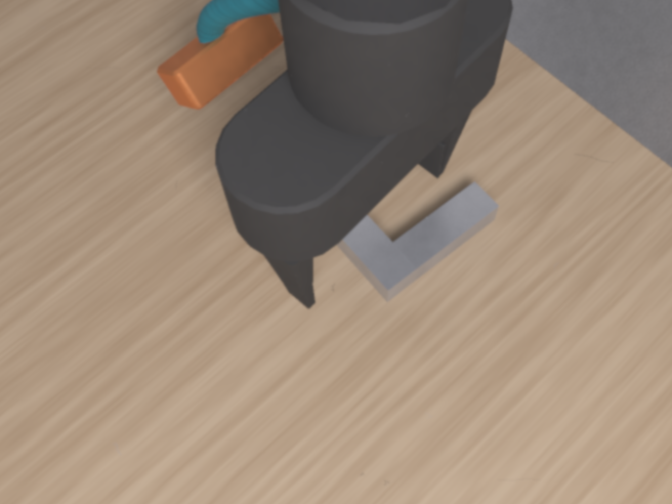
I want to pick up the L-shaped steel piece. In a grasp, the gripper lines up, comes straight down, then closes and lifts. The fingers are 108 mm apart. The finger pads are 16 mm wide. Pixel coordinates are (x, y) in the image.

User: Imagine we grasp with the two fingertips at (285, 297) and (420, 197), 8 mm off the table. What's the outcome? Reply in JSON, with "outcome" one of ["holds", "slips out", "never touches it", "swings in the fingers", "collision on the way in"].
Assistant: {"outcome": "holds"}
